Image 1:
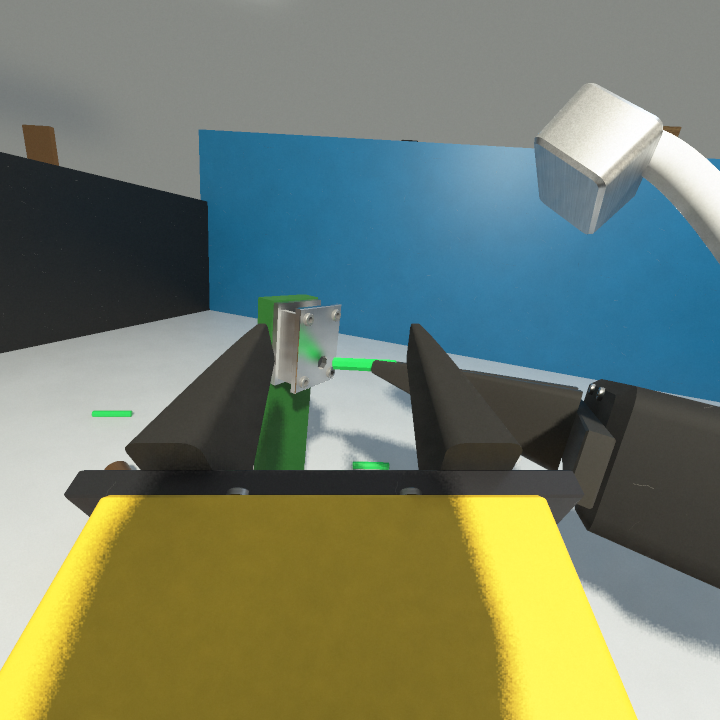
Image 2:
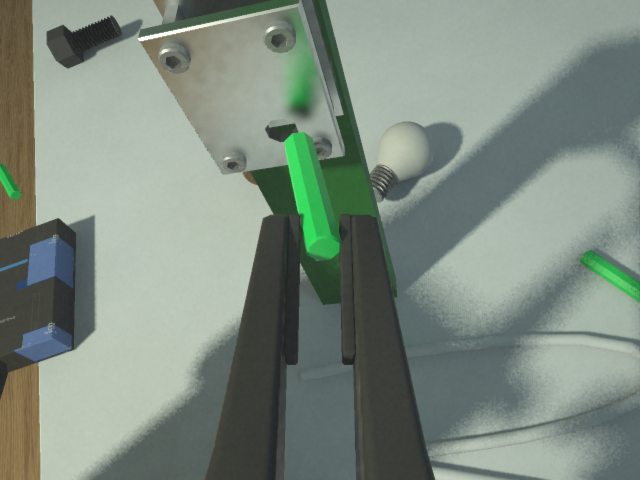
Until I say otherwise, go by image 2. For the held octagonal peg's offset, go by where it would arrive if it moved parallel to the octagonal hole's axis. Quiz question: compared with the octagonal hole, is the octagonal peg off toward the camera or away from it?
Toward it
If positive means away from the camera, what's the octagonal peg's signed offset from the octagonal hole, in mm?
-1.3 mm
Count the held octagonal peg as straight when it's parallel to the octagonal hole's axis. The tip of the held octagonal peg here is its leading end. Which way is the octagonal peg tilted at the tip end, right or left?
Left
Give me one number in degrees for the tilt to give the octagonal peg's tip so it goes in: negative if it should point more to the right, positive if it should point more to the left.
-9°
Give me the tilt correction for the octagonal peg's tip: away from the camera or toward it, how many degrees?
Toward the camera, 14°
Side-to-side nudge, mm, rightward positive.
-4.1 mm
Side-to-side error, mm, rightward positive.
4.1 mm
